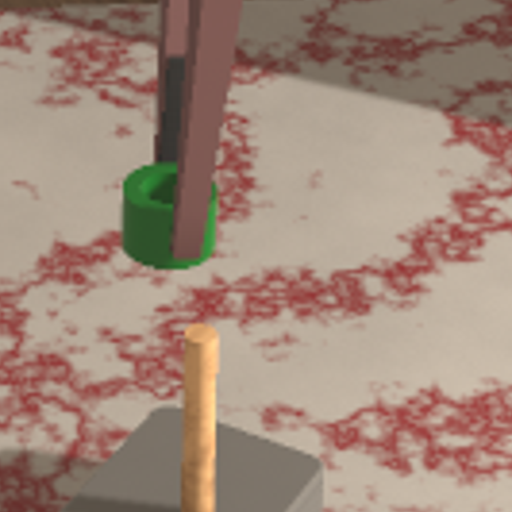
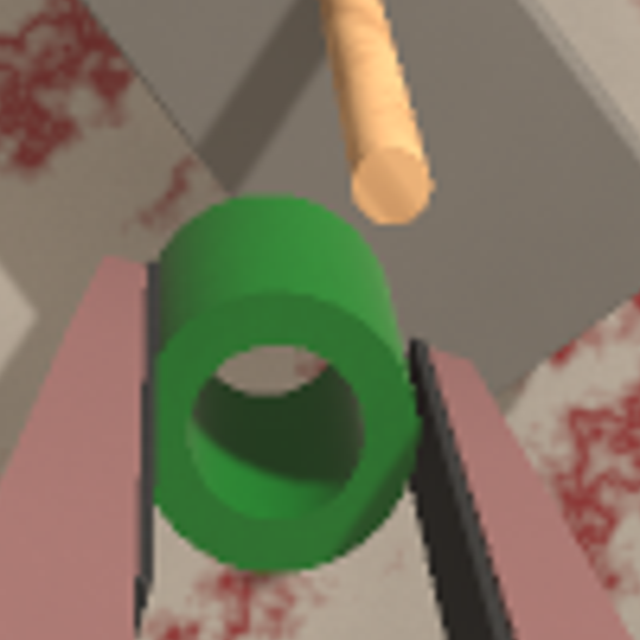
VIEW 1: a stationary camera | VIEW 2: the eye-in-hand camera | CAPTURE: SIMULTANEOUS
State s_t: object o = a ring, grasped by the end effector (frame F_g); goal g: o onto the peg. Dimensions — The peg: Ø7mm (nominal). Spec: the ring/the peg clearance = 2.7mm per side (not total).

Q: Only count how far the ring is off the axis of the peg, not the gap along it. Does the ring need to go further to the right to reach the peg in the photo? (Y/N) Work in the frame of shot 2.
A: Y
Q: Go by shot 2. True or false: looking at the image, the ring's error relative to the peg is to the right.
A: False
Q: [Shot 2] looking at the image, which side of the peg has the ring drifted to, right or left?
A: left
